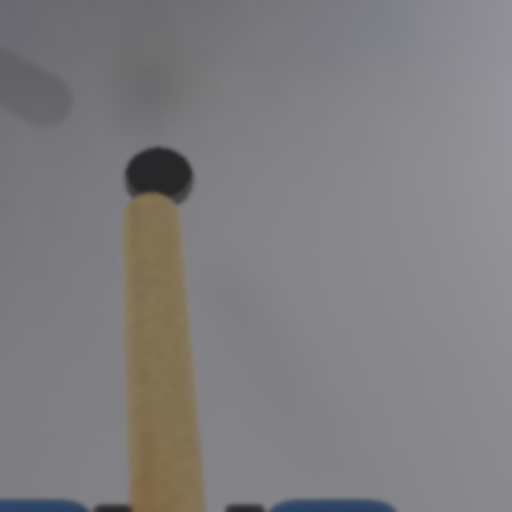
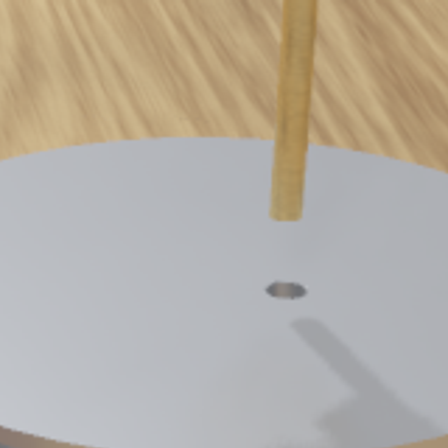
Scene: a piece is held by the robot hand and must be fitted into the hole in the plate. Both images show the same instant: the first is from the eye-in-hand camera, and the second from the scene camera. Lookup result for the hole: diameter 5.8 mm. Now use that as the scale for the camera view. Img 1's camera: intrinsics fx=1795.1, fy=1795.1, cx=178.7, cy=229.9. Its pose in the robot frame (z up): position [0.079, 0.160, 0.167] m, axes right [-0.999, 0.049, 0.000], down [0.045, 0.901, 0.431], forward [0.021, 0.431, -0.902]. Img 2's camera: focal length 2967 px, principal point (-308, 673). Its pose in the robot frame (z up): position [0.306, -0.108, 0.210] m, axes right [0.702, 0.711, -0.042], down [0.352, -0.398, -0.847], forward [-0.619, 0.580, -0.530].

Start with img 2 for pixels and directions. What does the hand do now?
Swing the piece's tail end 4° to the near side, pivoting on its tip. Shift the piece 0.9 mm right and 1.9 mm to the far side. Then guide it straight in.
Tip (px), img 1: (150, 219)
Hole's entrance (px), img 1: (158, 180)
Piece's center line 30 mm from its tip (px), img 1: (163, 445)
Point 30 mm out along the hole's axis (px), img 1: (154, 355)
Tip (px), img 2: (285, 216)
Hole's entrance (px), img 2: (286, 290)
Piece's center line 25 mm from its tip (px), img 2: (298, 41)
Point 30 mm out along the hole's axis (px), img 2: (300, 91)
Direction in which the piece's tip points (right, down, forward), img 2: [0.03, 0.88, 0.47]
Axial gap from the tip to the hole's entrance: 12.2 mm
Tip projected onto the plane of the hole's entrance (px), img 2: (280, 295)
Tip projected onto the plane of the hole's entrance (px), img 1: (152, 157)
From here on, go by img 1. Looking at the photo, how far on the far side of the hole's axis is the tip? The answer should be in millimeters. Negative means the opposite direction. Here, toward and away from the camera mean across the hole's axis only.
-2.0
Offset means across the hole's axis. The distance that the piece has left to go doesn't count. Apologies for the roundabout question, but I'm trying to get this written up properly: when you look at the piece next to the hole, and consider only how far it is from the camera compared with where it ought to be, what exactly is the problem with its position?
It's too close to the camera
